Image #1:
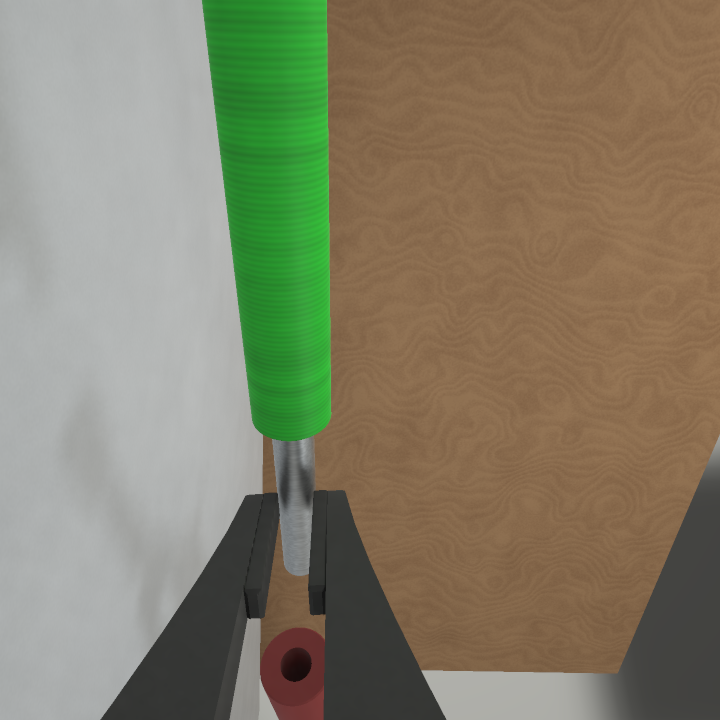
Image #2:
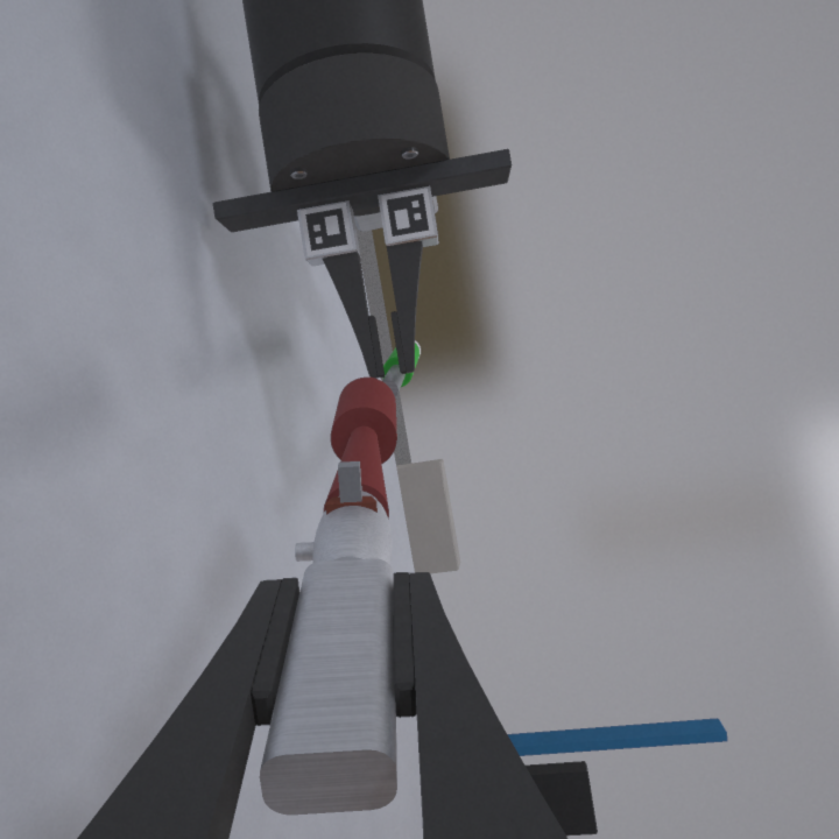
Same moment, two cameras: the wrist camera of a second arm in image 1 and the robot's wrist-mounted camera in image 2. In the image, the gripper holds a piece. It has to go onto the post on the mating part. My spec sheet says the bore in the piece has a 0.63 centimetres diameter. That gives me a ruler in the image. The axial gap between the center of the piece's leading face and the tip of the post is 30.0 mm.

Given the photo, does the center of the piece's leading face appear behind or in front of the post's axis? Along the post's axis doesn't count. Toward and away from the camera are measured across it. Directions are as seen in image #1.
In front
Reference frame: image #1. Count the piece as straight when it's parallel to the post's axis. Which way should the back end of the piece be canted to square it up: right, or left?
It should be canted left.
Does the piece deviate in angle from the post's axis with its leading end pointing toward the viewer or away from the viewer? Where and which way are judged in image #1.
Toward
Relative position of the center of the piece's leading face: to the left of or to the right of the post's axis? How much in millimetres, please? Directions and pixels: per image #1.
Left, 2.4 mm
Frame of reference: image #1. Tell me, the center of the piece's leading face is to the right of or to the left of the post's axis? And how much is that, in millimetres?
Left, 2.4 mm
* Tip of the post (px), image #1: (301, 560)
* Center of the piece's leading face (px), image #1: (296, 664)
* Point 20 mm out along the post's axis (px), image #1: (305, 624)
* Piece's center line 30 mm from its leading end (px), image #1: (311, 711)
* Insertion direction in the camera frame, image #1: [0.02, -0.83, -0.56]
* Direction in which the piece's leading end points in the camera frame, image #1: [-0.05, -0.75, -0.66]
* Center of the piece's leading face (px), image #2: (367, 404)
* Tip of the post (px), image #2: (388, 390)
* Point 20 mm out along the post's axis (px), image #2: (381, 404)
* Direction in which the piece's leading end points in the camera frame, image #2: [-0.05, -0.34, 0.94]
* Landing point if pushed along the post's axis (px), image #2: (380, 383)
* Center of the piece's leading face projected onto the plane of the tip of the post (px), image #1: (288, 574)
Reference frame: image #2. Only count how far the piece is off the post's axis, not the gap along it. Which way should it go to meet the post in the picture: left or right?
Right
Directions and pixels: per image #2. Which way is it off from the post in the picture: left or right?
Left
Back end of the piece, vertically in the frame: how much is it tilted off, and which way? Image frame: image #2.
6°, down
